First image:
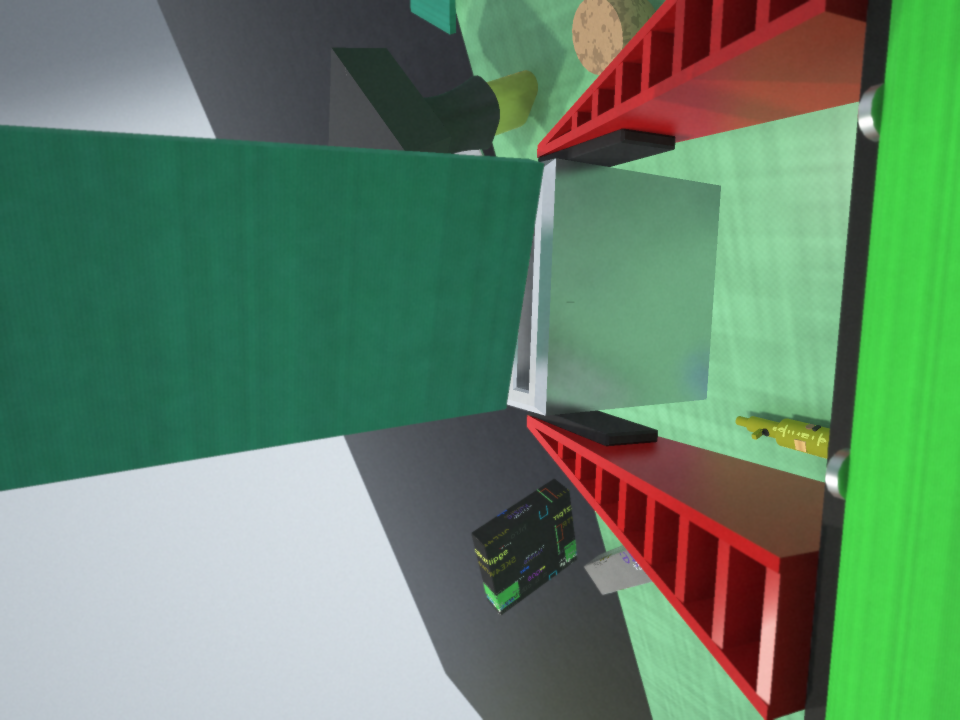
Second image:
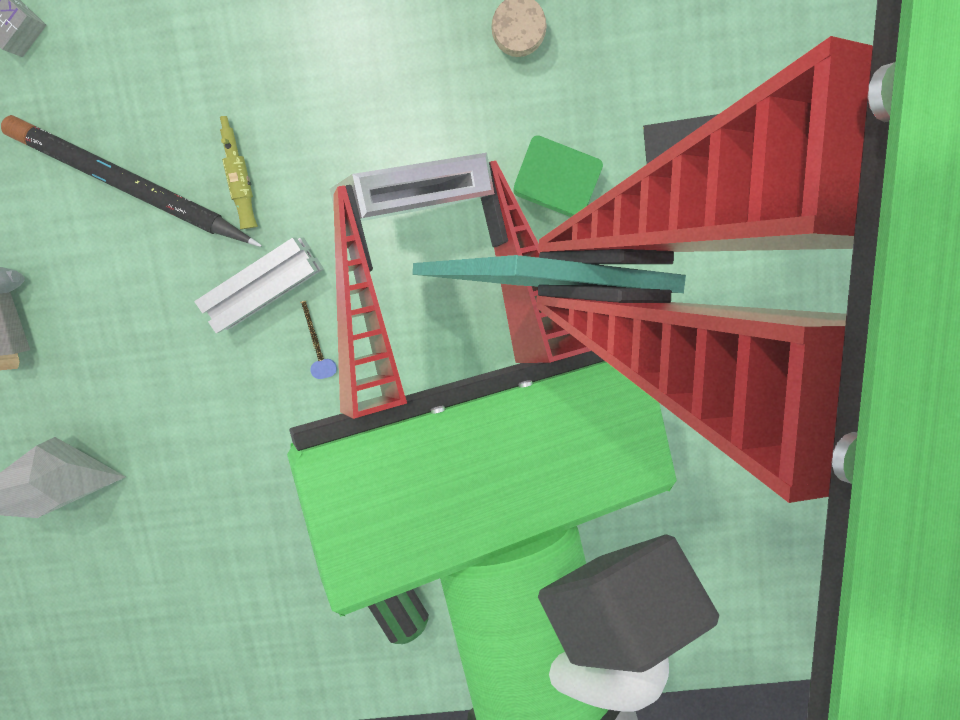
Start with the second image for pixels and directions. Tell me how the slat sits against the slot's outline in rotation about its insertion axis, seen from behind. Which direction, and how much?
Clockwise, 17 degrees
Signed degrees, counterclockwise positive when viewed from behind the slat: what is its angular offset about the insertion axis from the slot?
-17
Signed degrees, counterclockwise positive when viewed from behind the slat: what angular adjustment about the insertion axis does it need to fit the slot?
+17
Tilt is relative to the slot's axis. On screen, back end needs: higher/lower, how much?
Lower, 2°
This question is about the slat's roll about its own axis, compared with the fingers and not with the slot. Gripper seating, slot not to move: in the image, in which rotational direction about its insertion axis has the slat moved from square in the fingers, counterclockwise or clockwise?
Clockwise
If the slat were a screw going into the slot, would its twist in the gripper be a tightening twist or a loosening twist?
It would be a tightening twist of 4 degrees.
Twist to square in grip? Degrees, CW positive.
-4°
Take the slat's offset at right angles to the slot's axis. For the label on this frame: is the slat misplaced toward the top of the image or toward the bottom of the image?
Bottom
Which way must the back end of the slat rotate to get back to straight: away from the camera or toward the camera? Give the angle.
Away from the camera, 4°
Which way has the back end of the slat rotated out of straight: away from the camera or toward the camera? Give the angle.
Toward the camera, 4°
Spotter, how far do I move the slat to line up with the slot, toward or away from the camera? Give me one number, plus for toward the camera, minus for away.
+3 mm
